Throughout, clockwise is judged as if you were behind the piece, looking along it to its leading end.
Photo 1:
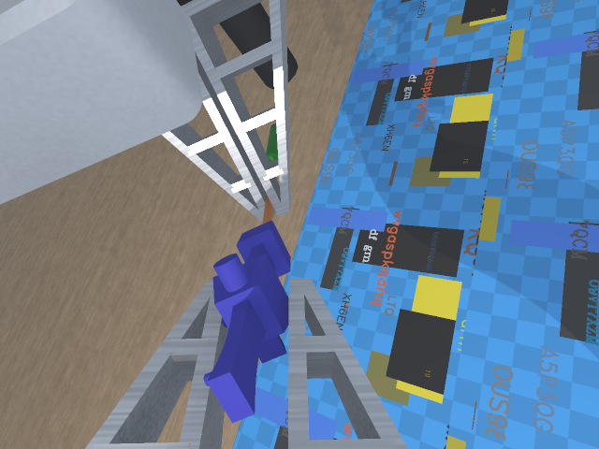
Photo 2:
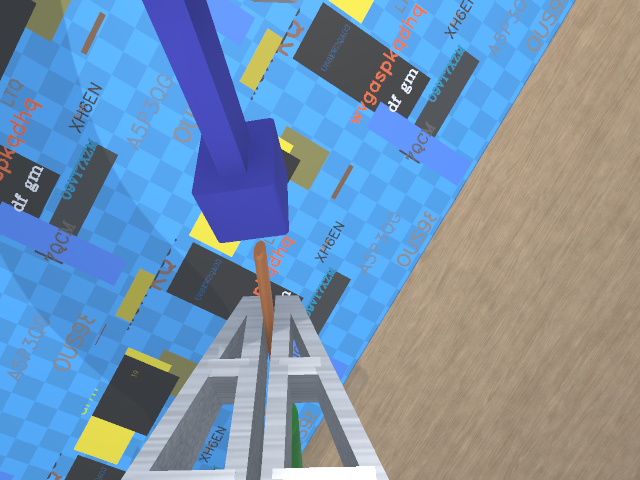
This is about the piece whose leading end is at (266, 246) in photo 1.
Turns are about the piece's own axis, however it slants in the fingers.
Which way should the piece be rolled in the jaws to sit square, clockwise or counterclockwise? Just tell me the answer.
Clockwise

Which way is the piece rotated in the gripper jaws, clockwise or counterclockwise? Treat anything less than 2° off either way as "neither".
Counterclockwise

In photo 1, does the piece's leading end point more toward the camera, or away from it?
Away
